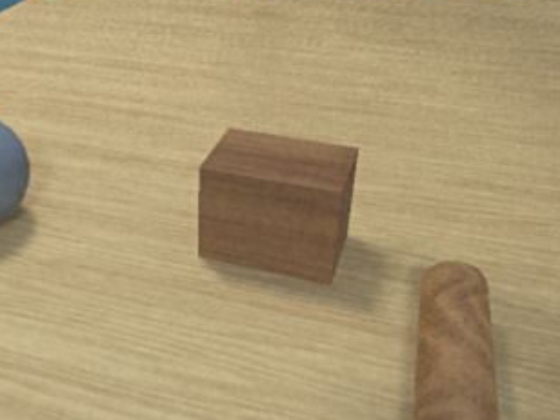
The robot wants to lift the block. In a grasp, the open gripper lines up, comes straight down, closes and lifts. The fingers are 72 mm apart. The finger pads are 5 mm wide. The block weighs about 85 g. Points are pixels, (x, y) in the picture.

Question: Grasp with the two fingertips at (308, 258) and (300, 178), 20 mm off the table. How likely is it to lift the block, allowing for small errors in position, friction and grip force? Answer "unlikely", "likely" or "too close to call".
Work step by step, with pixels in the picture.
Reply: Way in: clear.
The fingers overlap it by 29 mm from their tips.
Width at the pads: 47 mm
Once gripped, the pads press on it about 15° from head-on.
Weight: about 85 g
Center of mass: (277, 202), 13 mm horizontally from the middle of where it's gripped
The pads can hold that.
Answer: likely
